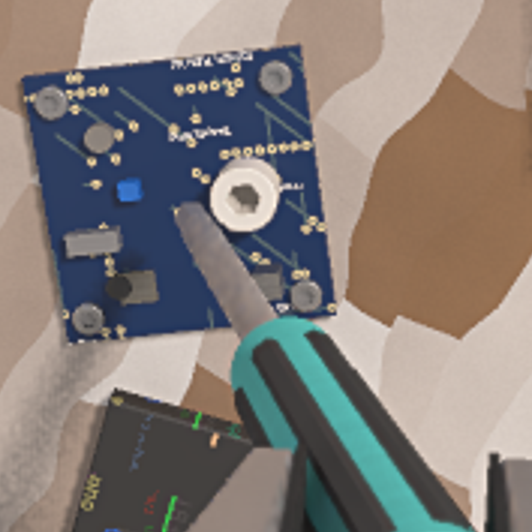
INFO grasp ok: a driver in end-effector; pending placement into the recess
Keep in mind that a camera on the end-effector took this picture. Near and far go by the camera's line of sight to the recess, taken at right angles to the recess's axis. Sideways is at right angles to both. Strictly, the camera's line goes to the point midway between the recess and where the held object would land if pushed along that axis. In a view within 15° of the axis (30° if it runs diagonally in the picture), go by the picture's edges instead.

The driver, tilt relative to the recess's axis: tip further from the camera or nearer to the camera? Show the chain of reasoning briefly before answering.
Tip at (190, 216)
50 mm back along its center line: (240, 297)
If it were straight, that would be at (140, 313)
The difference has a component of 49.6 px nearer to the camera
At about 6.16 px/mm, that's 49.6 / 6.16 = 8.1 mm
Its rear end leans asin(8.1 / 50) = 9° that way, so its tip points further from the camera
Final answer: Further
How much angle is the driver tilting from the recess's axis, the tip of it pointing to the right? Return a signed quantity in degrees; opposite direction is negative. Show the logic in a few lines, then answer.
Tip at (190, 216)
50 mm back along its center line: (240, 297)
If it were straight, that would be at (140, 313)
The difference has a component of 83.8 px to the right
At about 6.55 px/mm, that's 83.8 / 6.55 = 12.8 mm
Its rear end leans asin(12.8 / 50) = 15° that way, so its tip points to the left
Final answer: -15
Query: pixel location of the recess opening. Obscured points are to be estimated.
(243, 200)
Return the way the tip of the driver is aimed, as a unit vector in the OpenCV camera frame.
[-0.29, -0.17, 0.94]
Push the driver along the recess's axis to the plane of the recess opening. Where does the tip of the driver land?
(204, 190)
